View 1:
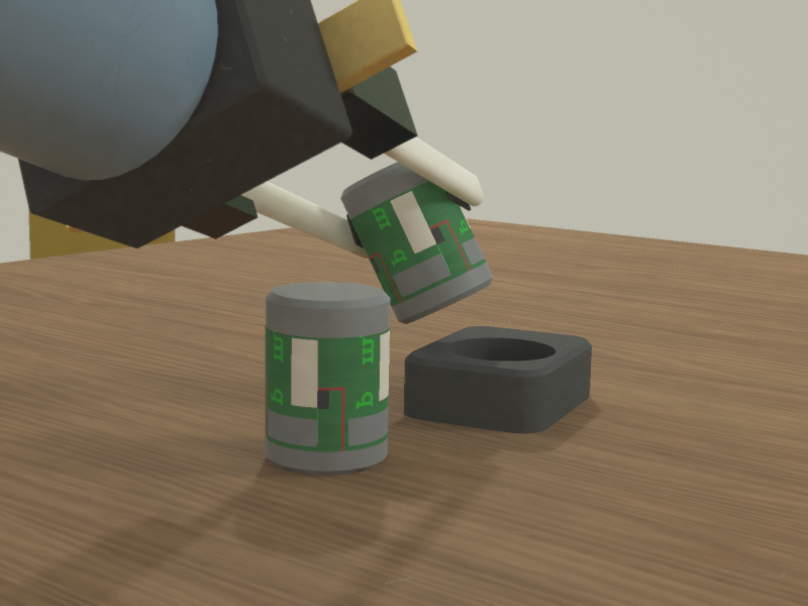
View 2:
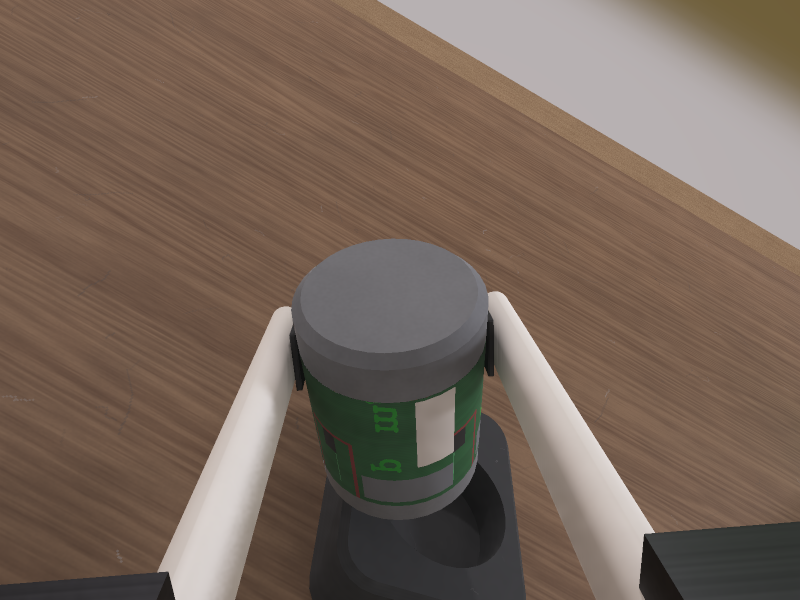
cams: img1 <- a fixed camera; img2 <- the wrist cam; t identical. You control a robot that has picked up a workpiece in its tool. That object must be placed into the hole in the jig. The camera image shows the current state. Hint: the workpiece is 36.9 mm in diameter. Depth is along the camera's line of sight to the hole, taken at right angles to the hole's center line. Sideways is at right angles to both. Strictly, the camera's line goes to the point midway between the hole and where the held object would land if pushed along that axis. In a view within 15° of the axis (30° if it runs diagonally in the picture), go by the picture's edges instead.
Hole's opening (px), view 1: [501, 348]
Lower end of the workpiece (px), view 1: [447, 304]
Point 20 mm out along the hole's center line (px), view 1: [503, 292]
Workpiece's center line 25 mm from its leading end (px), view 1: [417, 240]
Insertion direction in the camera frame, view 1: [-0.02, 0.98, 0.18]
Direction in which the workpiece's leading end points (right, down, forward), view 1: [0.42, 0.91, 0.02]
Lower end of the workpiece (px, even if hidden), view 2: [400, 453]
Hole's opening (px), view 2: [443, 496]
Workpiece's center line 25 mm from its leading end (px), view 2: [395, 384]
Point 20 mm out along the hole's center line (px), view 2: [481, 455]
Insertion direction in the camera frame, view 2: [-0.43, 0.70, 0.57]
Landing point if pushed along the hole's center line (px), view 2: [376, 484]
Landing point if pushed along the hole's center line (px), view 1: [446, 344]
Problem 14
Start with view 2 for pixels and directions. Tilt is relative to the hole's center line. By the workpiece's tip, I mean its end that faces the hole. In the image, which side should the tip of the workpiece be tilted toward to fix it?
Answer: Left
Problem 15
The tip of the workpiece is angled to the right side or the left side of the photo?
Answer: It is angled to the right side.
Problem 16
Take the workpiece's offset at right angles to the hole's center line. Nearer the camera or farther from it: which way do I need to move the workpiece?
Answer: Farther from it.
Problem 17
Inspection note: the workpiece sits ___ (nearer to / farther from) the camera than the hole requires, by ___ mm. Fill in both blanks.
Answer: Nearer to, 12.6 mm
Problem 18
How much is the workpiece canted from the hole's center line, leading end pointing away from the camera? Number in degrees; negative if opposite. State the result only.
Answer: +18
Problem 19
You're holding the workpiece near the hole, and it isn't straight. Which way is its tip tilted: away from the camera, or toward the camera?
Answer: away
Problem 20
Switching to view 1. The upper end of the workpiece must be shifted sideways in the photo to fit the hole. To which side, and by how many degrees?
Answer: Right, 27°
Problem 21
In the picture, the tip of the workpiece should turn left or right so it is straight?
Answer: left
